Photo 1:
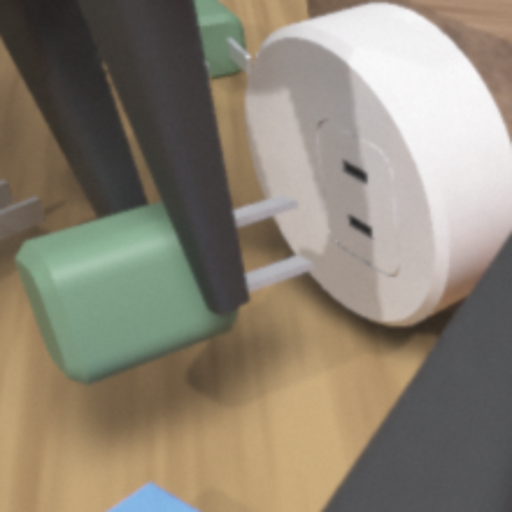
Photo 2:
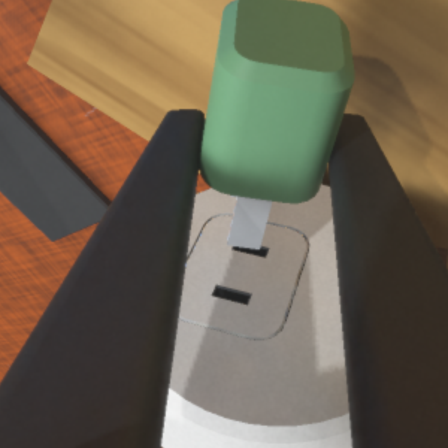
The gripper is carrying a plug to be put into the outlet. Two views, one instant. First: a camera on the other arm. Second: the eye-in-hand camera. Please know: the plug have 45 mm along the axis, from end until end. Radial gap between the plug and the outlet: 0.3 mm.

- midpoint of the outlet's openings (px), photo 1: (357, 199)
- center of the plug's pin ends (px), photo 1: (299, 231)
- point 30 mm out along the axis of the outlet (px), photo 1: (220, 257)
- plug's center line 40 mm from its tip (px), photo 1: (76, 306)
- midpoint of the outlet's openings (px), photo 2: (241, 271)
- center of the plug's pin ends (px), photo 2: (244, 220)
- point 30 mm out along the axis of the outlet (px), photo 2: (240, 164)
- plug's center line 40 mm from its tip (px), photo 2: (282, 58)
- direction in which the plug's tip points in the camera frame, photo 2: [-0.16, 0.76, 0.62]
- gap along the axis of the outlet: 13.5 mm
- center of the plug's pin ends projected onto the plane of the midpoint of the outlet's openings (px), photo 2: (244, 265)
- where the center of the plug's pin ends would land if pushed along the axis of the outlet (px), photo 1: (357, 206)
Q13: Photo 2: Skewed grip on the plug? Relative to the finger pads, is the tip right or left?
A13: left
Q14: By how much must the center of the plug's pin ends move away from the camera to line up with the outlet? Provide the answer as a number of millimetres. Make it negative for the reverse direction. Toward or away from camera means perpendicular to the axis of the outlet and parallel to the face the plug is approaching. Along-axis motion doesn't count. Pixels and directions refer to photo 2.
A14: -1.5
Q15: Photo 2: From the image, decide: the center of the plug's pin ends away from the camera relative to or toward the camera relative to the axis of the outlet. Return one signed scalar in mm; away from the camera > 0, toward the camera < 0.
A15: +1.5
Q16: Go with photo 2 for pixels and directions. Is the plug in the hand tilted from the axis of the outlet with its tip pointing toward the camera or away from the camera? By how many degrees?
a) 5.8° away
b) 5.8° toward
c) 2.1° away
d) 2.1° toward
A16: c
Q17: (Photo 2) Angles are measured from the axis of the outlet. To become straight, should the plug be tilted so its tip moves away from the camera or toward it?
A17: It should be tilted so its tip moves toward the camera.
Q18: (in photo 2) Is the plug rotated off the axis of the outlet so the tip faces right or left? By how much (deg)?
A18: left, 9.2°
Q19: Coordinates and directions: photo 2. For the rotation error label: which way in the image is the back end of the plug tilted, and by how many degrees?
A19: Right, 9.2°
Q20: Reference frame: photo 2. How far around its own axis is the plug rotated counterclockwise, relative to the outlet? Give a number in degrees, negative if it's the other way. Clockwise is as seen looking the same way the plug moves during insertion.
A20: +15.6
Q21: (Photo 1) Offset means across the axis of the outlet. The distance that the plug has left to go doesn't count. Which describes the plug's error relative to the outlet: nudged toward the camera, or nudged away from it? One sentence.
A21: It's nudged away from the camera.
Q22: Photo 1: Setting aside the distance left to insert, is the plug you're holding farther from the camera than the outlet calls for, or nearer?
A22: Farther
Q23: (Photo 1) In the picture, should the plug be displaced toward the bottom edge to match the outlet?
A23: No
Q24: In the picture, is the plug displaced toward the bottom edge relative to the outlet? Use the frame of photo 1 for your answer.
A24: Yes
